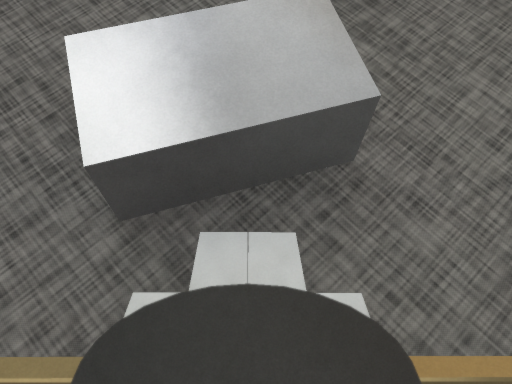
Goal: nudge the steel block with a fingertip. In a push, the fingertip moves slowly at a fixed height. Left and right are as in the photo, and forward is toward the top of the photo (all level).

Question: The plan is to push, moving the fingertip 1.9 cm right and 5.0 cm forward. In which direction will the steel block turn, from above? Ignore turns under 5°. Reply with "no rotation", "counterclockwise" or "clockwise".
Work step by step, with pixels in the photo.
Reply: The push goes from (247, 250) to (303, 112).
In the photo, it goes mostly up.
The center of mass is at (221, 103). Projected to the push's height, it's at (222, 114).
The push's line passes right of the center of mass.
Pushing up, right of the center of mass, turns it counterclockwise.
Answer: counterclockwise

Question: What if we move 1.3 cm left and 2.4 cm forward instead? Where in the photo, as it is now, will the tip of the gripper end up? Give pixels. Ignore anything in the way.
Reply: (206, 177)
